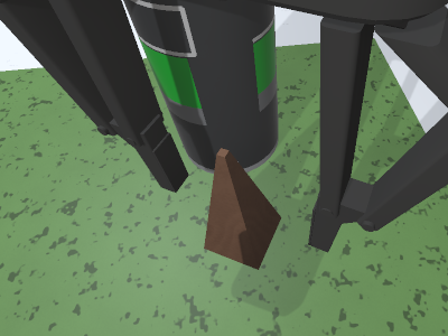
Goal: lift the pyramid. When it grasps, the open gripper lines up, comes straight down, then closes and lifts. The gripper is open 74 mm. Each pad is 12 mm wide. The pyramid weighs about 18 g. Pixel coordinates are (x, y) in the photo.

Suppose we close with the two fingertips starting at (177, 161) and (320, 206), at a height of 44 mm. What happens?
It's held firmly, and lifts cleanly.
